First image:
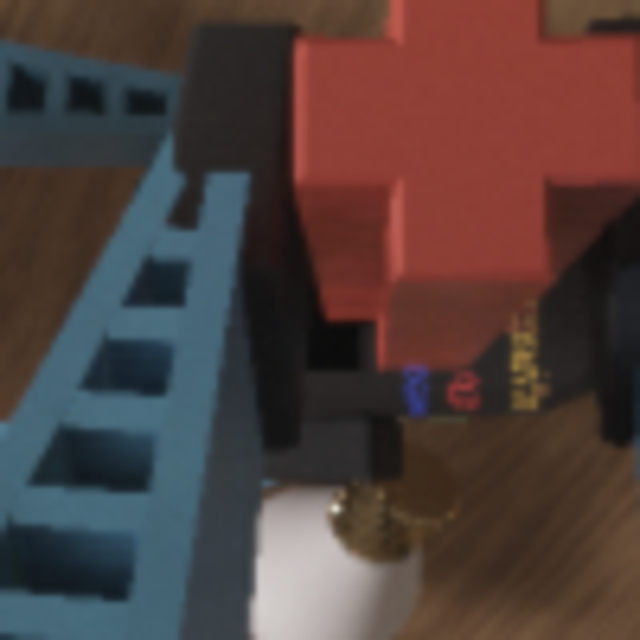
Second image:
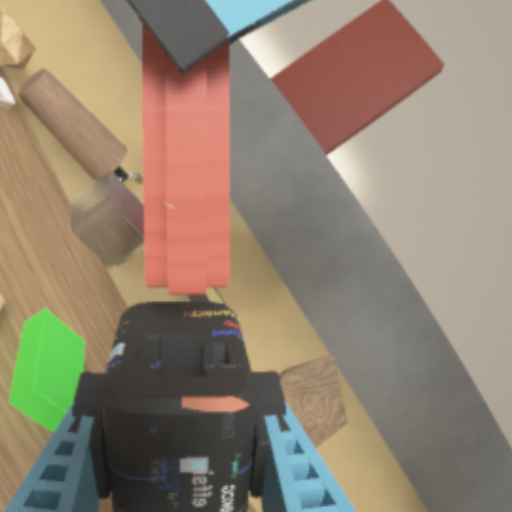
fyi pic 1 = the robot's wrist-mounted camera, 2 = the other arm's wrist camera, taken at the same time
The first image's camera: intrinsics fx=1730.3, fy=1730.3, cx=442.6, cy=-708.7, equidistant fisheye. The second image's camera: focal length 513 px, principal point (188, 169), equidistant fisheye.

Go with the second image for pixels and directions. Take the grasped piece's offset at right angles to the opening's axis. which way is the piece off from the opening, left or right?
right
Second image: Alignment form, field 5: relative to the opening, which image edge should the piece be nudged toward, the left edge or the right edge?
Left edge
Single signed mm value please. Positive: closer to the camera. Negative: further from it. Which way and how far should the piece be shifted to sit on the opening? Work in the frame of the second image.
10
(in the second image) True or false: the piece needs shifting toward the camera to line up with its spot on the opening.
True
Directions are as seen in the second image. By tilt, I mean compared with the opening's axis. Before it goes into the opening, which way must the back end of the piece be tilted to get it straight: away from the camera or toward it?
The back end must be tilted 2.2° toward the camera.
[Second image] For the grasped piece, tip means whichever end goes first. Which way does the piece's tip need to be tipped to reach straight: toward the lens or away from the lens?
Away from the lens, by 2.2°.
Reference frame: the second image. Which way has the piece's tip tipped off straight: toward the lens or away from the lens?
Toward the lens, by 2.2°.
